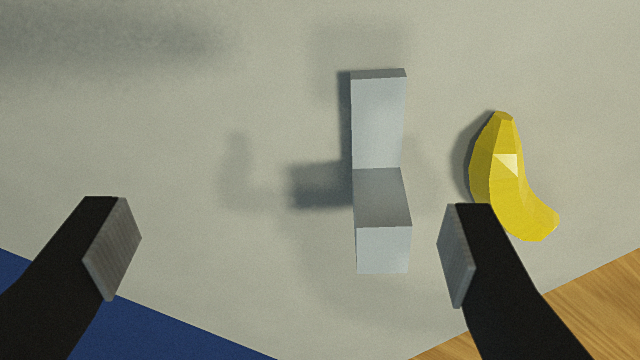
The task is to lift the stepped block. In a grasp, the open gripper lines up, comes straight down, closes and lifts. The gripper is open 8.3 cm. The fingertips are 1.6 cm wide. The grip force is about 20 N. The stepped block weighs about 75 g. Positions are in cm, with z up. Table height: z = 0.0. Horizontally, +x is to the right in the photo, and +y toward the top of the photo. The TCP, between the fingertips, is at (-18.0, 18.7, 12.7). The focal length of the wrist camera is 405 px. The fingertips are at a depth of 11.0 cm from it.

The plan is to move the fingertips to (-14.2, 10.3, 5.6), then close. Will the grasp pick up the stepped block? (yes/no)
yes

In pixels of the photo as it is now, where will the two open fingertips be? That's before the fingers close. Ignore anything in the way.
(299, 235) and (454, 238)

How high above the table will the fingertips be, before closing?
5.6 cm

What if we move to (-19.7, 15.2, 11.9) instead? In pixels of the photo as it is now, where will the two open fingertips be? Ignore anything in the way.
(123, 272) and (365, 277)

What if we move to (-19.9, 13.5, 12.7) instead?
(122, 320) and (356, 326)

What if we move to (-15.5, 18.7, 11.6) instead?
(232, 192) and (518, 197)

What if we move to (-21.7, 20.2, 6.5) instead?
(83, 67) and (309, 70)

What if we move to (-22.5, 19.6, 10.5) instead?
(5, 142) and (278, 147)

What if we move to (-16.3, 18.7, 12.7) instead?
(195, 218) and (503, 224)

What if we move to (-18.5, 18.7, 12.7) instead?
(116, 217) and (422, 223)
